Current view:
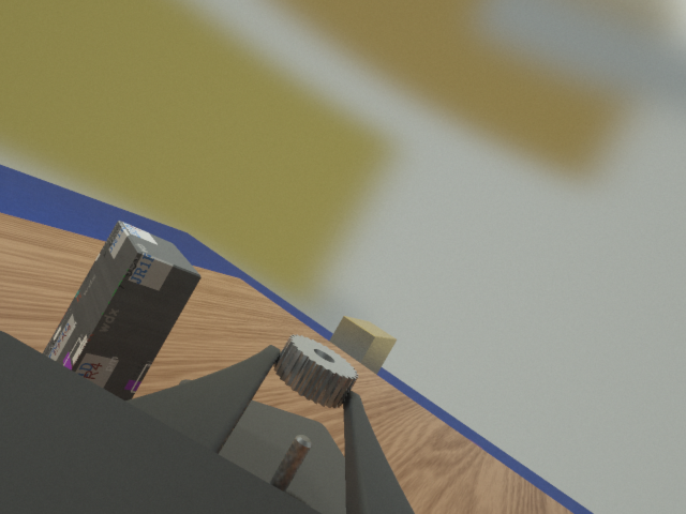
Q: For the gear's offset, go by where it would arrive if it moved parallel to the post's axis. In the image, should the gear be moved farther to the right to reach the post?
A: Yes
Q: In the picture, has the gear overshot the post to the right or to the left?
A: It has overshot to the left.
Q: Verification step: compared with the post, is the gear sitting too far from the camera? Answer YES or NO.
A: YES
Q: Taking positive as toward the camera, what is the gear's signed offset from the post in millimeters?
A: -2.0 mm
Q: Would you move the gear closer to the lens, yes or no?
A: Yes
